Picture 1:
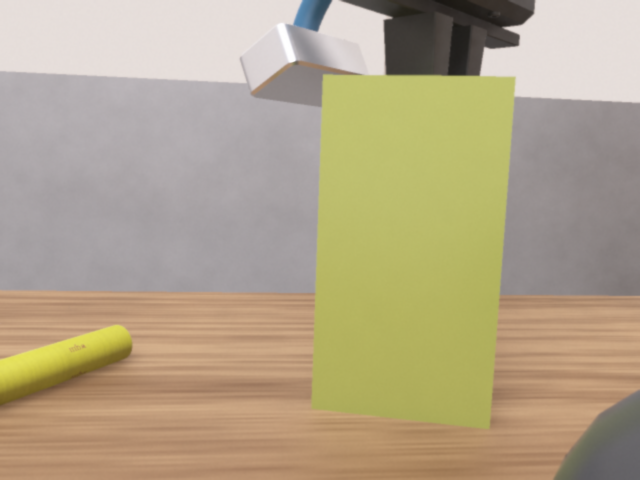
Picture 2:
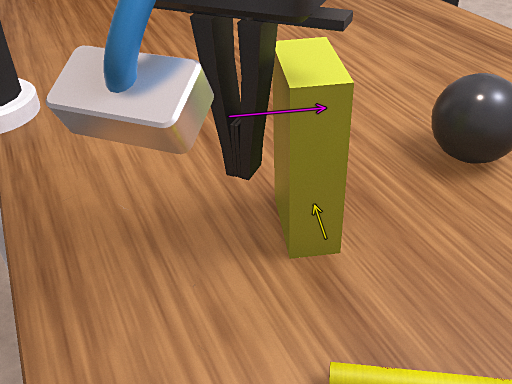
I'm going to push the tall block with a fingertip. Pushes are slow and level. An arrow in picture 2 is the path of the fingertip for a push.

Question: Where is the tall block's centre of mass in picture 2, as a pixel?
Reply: (307, 151)

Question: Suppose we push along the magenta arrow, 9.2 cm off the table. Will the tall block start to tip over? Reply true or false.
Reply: true
